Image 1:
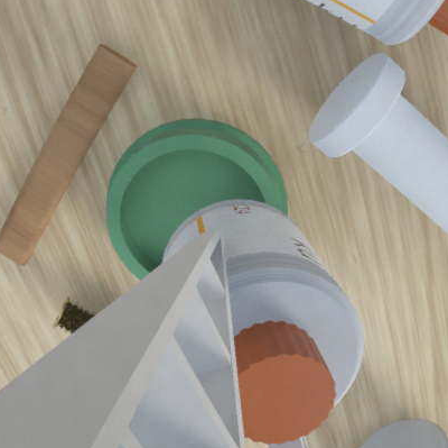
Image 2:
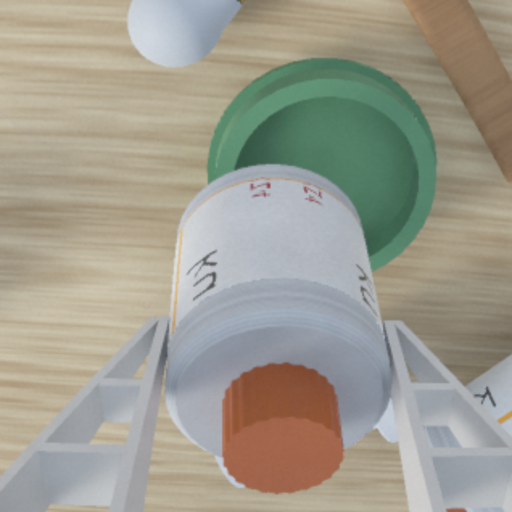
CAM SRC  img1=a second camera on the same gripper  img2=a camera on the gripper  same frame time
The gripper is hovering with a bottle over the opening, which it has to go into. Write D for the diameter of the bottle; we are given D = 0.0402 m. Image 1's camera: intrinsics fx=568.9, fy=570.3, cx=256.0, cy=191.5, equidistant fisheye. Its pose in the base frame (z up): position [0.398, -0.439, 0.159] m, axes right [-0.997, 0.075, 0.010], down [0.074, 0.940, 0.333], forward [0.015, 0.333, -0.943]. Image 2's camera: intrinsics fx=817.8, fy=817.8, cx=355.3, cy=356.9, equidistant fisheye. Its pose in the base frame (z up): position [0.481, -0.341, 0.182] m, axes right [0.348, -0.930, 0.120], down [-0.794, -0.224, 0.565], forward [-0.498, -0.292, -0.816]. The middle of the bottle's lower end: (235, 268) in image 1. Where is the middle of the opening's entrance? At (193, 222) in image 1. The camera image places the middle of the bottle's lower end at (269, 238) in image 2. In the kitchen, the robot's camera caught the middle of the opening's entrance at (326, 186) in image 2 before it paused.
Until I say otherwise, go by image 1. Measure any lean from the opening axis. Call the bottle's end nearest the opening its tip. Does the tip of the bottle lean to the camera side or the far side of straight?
It leans to the far side, by 5.1°.

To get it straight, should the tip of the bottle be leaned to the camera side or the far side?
Lean it 5.1° to the camera side.

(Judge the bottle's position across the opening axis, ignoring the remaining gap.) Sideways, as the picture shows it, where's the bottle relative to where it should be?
Too far right

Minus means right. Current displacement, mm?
-13.4 mm

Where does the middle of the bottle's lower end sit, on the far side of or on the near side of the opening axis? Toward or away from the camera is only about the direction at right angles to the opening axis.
far side

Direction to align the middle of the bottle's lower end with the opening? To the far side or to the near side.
near side

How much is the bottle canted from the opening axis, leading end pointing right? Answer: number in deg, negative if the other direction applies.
-8.2

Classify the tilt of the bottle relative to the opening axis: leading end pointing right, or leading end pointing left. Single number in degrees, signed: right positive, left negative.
-8.2
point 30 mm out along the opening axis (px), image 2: (340, 245)
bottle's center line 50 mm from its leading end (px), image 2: (280, 410)
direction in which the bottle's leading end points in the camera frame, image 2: [-0.11, -0.70, 0.71]
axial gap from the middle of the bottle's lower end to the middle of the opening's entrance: 10.6 mm
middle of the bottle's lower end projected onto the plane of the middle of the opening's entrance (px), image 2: (268, 218)
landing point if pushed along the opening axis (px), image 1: (236, 251)
